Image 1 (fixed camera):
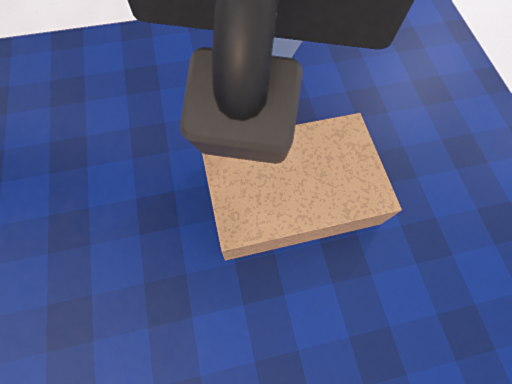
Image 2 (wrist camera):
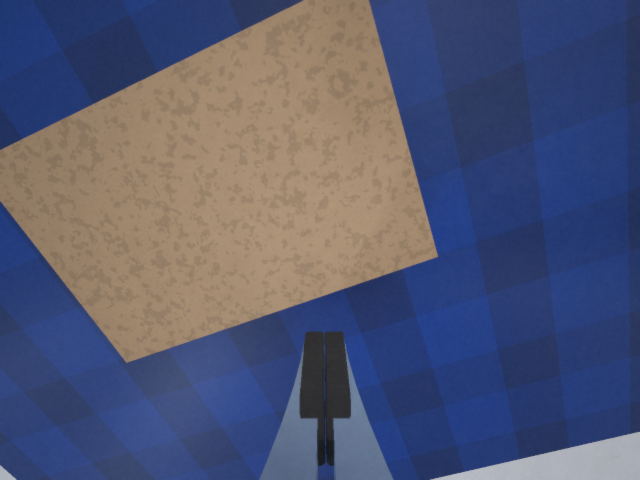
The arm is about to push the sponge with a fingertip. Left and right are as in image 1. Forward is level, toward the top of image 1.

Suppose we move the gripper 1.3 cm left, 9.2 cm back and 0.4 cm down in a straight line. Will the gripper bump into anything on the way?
Yes
